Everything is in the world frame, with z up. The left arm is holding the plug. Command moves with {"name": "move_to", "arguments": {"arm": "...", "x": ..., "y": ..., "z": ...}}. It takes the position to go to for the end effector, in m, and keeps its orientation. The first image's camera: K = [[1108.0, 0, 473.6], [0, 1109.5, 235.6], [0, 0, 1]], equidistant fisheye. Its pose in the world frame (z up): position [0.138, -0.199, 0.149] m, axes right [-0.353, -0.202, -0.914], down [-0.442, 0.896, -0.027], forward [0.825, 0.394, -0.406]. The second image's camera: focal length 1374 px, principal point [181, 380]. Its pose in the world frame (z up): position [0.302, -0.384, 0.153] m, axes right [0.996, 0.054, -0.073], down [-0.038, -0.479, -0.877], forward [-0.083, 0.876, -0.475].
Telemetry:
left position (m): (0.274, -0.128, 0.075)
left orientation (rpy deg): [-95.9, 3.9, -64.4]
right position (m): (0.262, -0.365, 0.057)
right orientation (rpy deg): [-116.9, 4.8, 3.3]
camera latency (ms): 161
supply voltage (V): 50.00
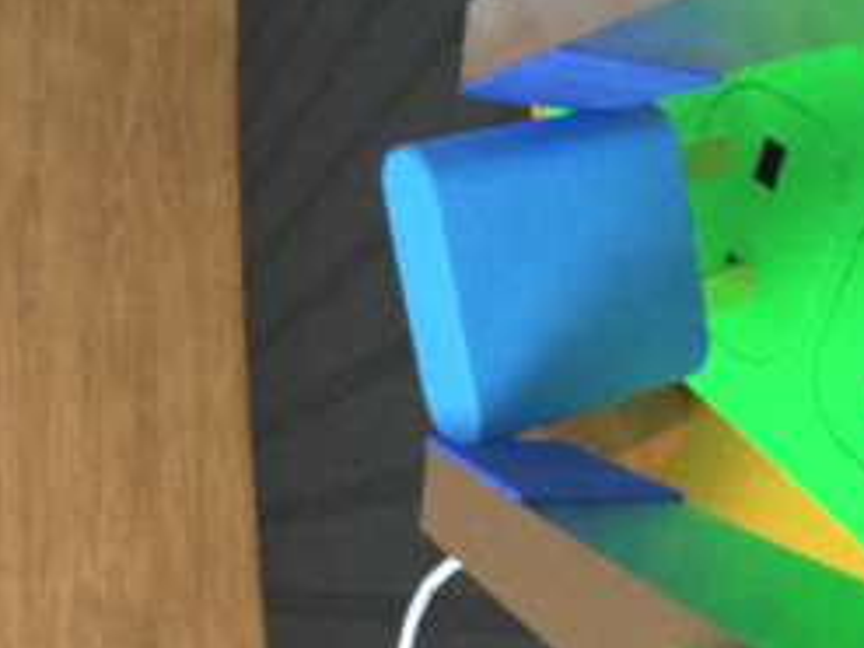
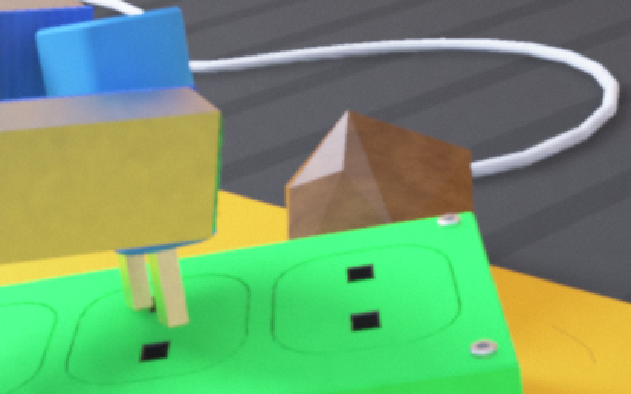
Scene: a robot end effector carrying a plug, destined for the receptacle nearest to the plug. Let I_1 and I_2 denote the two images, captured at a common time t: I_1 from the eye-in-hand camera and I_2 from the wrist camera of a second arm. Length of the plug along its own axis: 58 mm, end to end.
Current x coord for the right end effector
0.262 m

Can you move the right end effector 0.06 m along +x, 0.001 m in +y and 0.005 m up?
{"name": "move_to", "arguments": {"arm": "right", "x": 0.322, "y": -0.364, "z": 0.062}}
